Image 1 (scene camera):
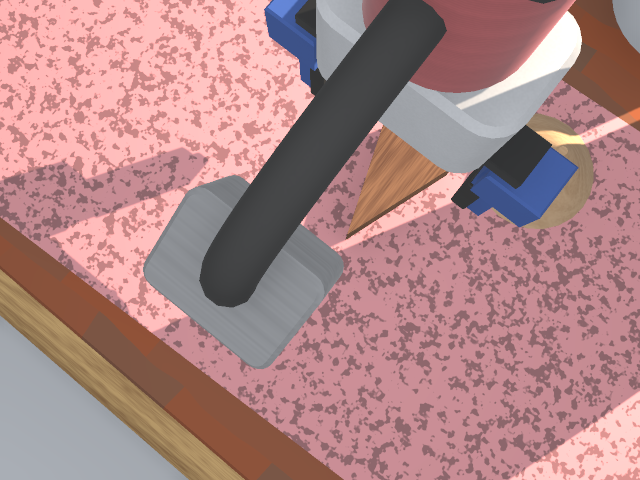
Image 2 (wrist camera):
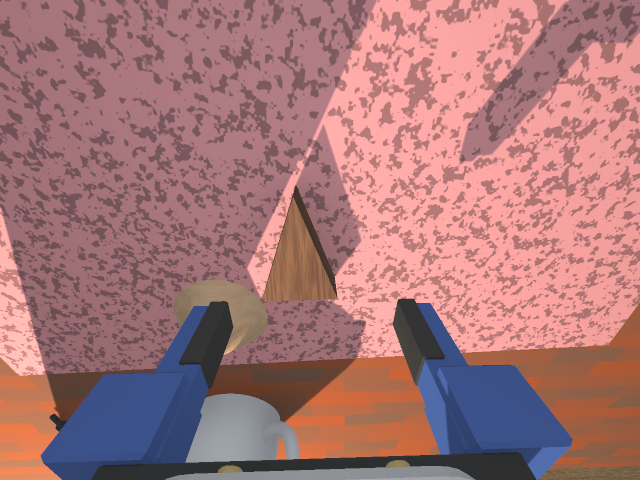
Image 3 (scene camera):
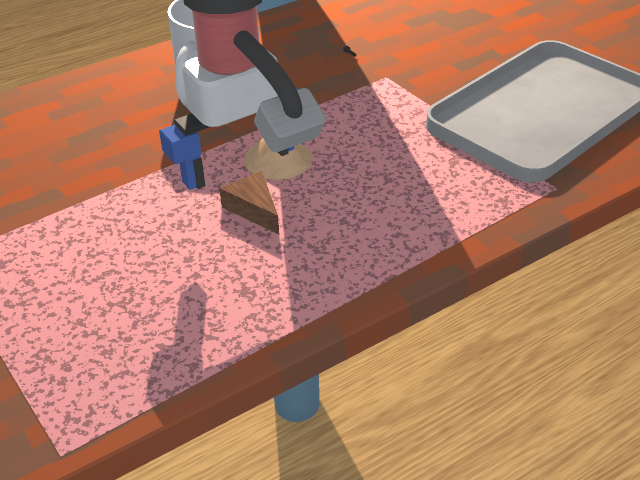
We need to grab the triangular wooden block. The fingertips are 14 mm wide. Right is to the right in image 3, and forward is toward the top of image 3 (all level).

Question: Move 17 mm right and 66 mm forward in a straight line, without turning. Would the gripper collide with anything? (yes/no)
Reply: no
